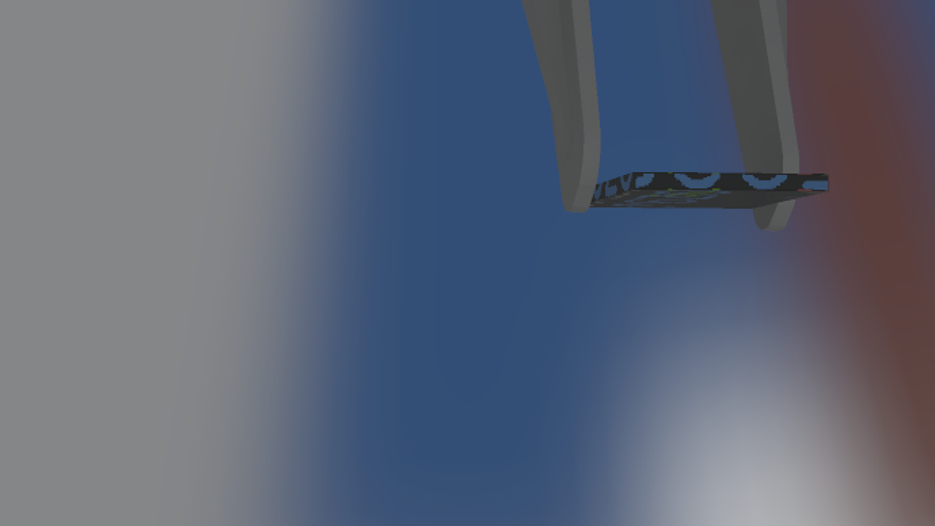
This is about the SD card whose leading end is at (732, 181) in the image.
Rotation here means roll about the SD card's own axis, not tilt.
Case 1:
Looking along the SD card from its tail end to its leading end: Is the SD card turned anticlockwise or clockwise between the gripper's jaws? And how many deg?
5 degrees clockwise
